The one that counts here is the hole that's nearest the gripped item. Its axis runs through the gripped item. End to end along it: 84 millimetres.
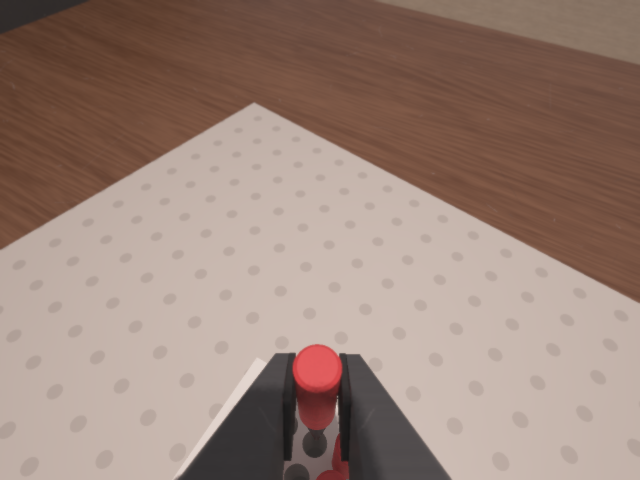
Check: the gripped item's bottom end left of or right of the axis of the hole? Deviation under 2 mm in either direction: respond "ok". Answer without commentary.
ok
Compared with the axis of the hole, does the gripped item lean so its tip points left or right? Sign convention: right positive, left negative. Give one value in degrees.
0
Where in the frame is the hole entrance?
(314, 443)
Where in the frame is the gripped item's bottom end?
(316, 437)
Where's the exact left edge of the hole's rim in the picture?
(302, 443)
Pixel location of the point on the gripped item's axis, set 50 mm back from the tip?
(316, 404)
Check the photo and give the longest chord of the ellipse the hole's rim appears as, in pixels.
28 px
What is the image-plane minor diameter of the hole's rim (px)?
25 px
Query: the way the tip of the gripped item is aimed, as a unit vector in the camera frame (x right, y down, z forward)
[-0.01, 0.62, 0.78]
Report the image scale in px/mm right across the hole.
2.2
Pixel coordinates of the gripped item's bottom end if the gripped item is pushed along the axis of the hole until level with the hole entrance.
(316, 444)
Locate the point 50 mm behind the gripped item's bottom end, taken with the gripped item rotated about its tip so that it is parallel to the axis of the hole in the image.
(316, 404)
